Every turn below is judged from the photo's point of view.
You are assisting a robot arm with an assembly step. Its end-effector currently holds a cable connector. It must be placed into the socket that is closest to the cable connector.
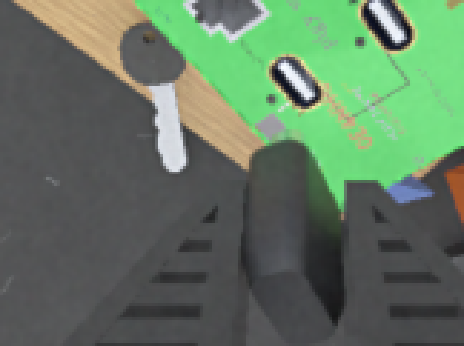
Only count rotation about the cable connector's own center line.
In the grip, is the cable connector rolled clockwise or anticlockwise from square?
anticlockwise
